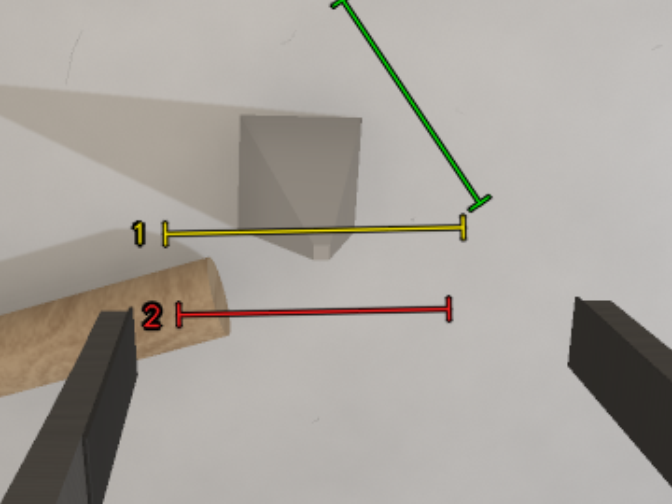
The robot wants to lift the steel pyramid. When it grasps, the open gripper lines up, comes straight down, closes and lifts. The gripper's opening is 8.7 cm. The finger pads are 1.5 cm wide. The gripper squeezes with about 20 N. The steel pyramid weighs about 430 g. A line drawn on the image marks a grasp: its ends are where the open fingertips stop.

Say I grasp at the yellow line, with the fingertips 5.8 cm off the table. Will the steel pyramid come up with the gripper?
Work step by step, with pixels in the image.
Open fingertips: (165, 234) and (463, 227)
Way in: clear.
The fingers overlap it by 1.4 cm from their tips.
Width at the pads: 1.2 cm
Once gripped, the pads press on it about 15° from head-on.
Weight: about 430 g
Center of mass: (303, 191), 0.0 cm horizontally from the middle of where it's gripped
The pads can hold that.
Answer: Yes
